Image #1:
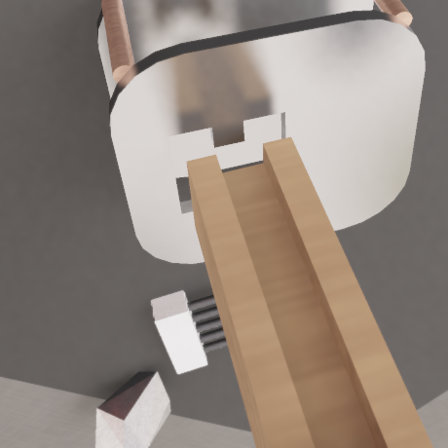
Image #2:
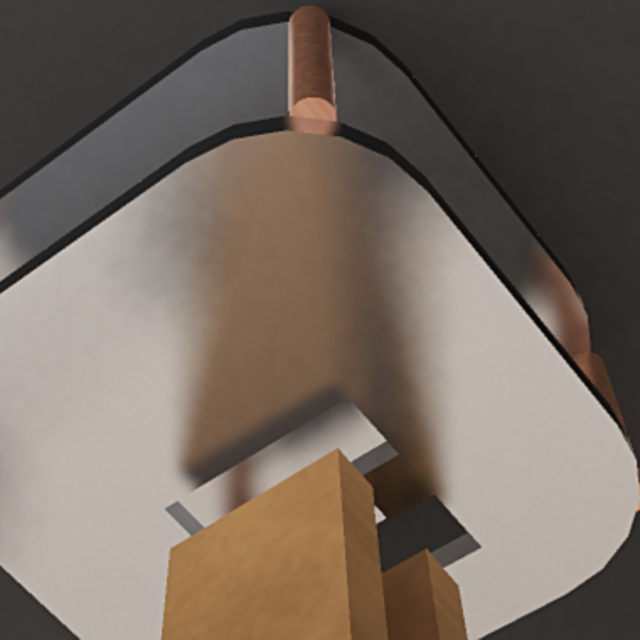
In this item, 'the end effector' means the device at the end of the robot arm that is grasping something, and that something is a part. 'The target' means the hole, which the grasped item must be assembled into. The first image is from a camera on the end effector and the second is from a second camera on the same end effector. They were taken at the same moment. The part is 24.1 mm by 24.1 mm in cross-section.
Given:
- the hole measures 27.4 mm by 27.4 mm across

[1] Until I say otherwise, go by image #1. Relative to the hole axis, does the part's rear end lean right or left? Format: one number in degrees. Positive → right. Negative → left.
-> 1.4
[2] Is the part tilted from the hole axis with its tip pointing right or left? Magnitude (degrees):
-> Left, 1.4 degrees
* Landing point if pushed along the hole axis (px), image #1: (234, 161)
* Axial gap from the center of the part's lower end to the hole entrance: 0.0071 m
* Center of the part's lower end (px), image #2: (314, 567)
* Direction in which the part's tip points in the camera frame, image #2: [0.06, -0.44, 0.89]
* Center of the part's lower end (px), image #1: (241, 183)
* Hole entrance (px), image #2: (323, 528)
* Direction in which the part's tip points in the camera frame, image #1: [-0.29, -0.63, 0.72]
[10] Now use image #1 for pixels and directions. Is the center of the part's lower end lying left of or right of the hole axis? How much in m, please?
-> Right, 0.0009 m
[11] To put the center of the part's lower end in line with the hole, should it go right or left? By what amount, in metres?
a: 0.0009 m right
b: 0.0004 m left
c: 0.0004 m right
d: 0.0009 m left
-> d
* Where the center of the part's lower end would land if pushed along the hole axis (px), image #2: (313, 527)
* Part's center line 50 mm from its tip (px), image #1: (315, 391)
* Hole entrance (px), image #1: (231, 165)
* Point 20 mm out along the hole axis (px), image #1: (252, 230)
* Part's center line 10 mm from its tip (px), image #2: (316, 625)
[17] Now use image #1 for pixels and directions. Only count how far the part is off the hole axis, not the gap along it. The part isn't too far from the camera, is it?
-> No, it isn't.
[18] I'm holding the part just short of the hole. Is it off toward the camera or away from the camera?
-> It's off toward the camera.
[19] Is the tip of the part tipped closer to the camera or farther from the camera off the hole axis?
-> Closer
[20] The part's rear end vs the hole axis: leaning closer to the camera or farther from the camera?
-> Farther
